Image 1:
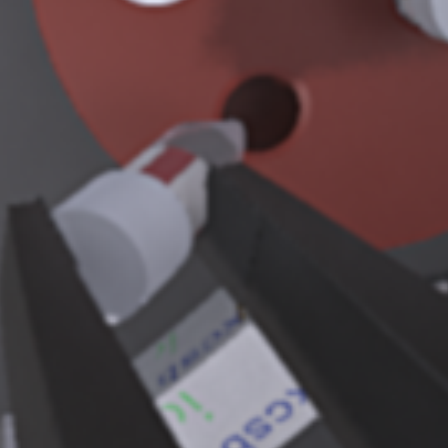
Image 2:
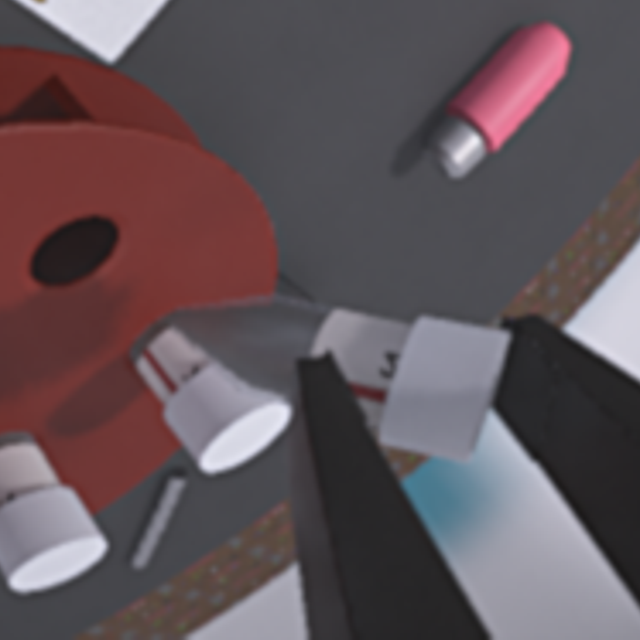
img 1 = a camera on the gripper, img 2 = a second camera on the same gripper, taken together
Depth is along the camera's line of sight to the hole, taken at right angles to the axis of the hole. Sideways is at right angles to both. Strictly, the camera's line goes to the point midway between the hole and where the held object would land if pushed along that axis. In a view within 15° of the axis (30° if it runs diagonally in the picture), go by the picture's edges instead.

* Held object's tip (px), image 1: [233, 130]
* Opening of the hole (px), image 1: [261, 114]
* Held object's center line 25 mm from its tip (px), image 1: [175, 188]
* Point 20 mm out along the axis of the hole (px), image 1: [275, 134]
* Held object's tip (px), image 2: [175, 318]
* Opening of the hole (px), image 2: [77, 255]
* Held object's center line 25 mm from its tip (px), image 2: [315, 358]
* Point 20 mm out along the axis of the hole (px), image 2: [133, 332]
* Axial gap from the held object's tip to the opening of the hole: 1.96 cm
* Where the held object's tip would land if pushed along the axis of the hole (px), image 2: [118, 246]
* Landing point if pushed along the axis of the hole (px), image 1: [223, 111]
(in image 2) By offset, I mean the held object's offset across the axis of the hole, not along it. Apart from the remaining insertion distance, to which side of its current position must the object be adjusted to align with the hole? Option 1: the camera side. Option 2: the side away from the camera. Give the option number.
1
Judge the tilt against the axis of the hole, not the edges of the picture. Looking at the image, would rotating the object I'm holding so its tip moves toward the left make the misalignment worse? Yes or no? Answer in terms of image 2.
Yes
